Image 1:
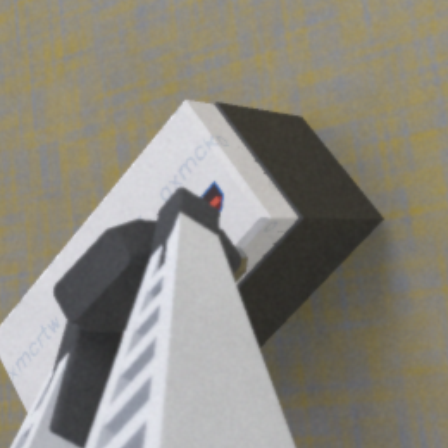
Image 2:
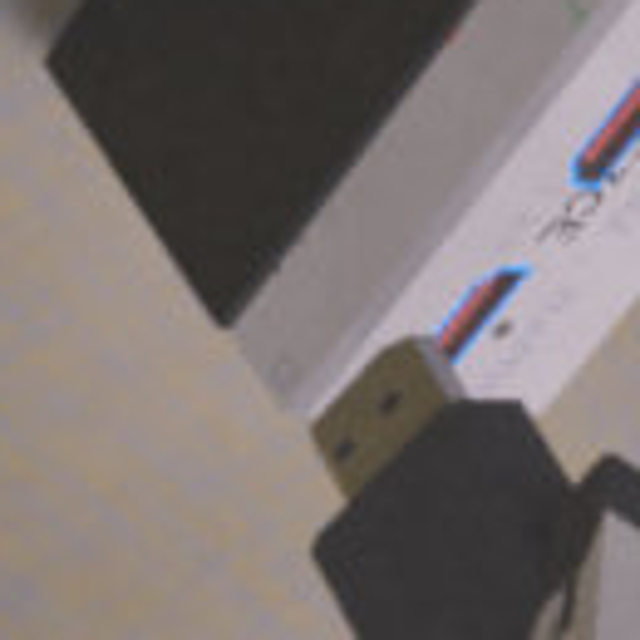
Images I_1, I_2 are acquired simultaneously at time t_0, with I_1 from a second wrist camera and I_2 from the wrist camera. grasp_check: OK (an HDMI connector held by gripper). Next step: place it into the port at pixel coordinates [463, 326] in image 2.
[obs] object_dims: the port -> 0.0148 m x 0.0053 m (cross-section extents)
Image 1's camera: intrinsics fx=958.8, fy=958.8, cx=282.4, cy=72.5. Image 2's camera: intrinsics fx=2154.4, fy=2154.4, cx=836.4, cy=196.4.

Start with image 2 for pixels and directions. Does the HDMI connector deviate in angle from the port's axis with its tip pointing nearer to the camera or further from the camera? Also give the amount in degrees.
3° nearer
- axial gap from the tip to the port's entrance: 7.1 mm
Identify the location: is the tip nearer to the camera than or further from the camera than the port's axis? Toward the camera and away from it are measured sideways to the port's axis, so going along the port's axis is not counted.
nearer
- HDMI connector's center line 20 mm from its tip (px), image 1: (163, 277)
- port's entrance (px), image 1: (200, 216)
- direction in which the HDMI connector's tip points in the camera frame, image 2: [-0.54, -0.75, 0.39]
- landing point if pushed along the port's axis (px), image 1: (245, 277)
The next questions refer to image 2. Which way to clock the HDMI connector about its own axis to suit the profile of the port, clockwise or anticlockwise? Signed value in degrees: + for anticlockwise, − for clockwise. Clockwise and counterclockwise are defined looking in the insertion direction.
0
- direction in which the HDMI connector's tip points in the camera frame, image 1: [0.50, 0.20, 0.84]
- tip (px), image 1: (224, 279)
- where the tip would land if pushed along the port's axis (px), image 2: (321, 325)
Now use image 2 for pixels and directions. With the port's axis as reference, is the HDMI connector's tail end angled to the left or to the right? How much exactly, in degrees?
4° left
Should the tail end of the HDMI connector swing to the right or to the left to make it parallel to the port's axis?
right
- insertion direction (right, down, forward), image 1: [0.56, 0.13, 0.82]
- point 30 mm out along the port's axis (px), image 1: (100, 215)
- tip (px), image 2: (362, 386)
